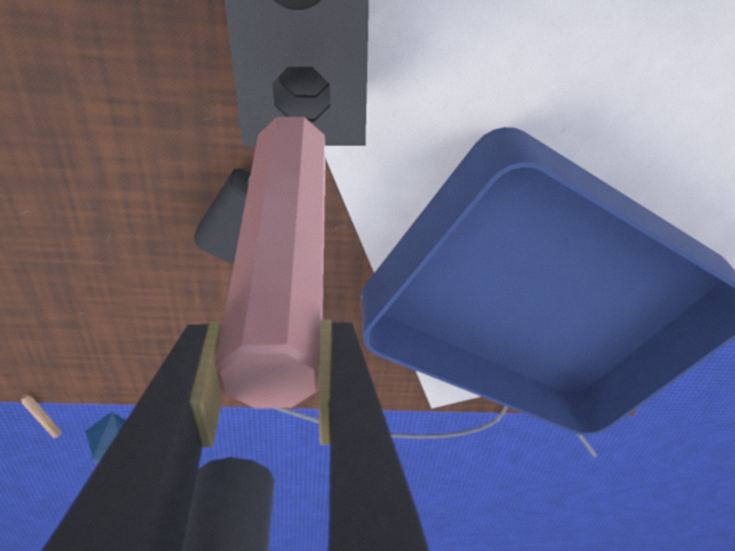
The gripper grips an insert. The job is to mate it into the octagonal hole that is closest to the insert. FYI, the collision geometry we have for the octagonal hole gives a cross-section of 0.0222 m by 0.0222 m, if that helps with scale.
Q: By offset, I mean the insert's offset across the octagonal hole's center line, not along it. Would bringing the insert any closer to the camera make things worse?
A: No
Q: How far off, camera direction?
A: 0.6 mm too far from the camera.
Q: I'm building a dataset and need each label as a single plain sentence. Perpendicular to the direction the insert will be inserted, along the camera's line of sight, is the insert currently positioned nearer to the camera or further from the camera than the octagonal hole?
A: It is positioned further from the camera.
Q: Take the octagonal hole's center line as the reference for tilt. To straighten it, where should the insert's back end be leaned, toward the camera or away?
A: It should be leaned toward the camera.
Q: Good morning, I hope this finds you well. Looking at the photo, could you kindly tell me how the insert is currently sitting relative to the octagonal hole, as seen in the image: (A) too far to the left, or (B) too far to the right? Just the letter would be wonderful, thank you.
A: A
